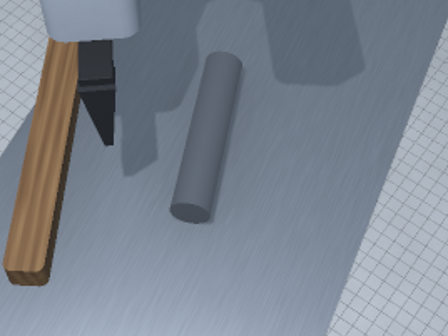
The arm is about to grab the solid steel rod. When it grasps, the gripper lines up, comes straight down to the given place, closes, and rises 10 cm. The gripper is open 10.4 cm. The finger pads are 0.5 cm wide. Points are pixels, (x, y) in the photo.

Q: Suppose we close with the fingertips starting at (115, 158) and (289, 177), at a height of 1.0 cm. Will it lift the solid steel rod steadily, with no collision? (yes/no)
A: yes
